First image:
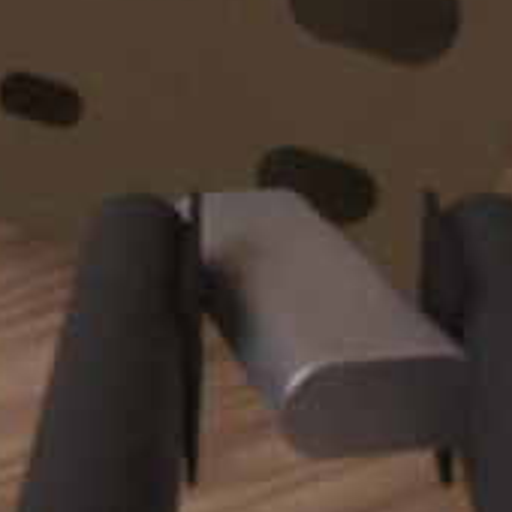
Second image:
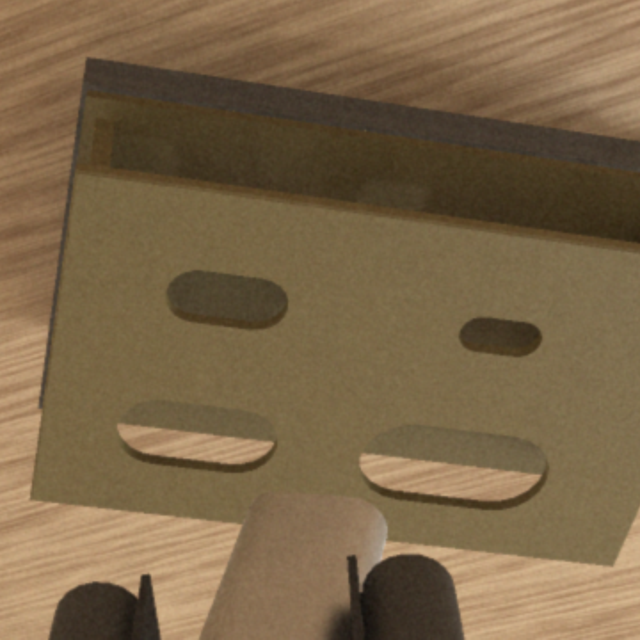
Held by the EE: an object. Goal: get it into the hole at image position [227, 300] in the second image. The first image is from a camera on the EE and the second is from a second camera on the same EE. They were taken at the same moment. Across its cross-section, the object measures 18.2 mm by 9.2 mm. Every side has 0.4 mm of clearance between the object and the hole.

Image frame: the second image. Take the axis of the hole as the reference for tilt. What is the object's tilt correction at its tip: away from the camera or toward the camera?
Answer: The tip needs 4.5° toward the camera.

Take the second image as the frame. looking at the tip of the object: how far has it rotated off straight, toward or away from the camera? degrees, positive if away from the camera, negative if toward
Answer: +4.5°

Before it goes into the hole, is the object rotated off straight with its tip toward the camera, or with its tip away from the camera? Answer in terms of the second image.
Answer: It's rotated with its tip away from the camera.

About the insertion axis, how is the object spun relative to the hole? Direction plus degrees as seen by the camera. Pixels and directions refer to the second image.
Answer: CCW 17.4°

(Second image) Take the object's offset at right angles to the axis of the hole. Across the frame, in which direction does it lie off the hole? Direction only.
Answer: right

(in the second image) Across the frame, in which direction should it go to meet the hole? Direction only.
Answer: left

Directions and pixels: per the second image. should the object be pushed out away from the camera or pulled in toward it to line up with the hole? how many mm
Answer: pulled in toward the camera, 2 mm

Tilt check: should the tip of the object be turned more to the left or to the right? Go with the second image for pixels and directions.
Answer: left

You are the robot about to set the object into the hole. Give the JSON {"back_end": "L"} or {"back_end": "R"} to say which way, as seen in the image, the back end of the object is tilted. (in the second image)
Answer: {"back_end": "L"}
